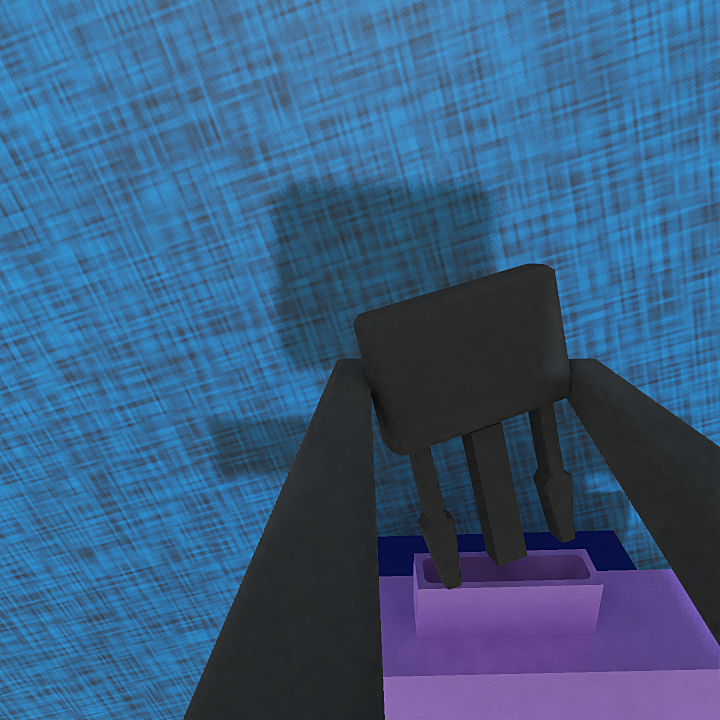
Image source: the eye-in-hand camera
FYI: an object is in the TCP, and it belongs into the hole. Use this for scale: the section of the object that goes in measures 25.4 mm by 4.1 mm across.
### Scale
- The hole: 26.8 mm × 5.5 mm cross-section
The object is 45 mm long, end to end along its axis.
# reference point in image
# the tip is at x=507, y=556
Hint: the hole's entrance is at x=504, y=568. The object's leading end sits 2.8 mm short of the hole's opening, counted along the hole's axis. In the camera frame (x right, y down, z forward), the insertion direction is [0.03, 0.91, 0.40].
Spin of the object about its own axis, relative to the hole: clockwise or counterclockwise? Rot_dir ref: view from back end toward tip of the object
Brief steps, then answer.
Across its tip, its midline runs from x=442, y=582 to x=568, y=531
Matched to the hole, that would run from x=437, y=570 to x=578, y=542
So it's rolled about 16° counterclockwise
Answer: Counterclockwise
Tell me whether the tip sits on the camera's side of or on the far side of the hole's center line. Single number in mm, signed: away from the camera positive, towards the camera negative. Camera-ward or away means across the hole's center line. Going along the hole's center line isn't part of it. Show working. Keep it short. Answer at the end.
Tip at x=507, y=556, hole at x=504, y=568
Gap along the axis ≈ 2.8 mm
Pushed straight in, it lands at x=505, y=569
Its miss has a component of 1.2 px towards the camera
Scale that way ≈ 4.4 px/mm
Offset = 1.2 / 4.4 = 0.3 mm
Answer: -0.3
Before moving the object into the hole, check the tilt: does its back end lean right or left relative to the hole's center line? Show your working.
Tip at x=507, y=556
30 mm back along its center line: x=472, y=385
If it were straight, that would be at x=522, y=391
The difference has a component of 51.1 px left
At about 7.16 px/mm, that's 51.1 / 7.16 = 7.1 mm
Its back end leans asin(7.1 / 30) = 14° that way, so its tip points right
Answer: Left
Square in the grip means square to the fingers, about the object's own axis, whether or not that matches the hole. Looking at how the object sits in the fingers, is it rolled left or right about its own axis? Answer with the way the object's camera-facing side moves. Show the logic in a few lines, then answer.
Across its tip, its midline runs from x=442, y=582 to x=568, y=531
Square in the fingers, that would run from x=437, y=571 to x=577, y=541
So it's rolled about 15° right
Answer: Right
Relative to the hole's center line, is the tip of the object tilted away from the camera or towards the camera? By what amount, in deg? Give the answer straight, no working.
4 degrees towards
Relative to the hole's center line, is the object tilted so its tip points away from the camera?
No
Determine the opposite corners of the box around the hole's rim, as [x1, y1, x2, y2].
[423, 554, 589, 582]
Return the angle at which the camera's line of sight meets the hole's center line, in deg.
47
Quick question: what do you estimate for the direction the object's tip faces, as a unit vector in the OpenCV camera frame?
[0.24, 0.93, 0.27]
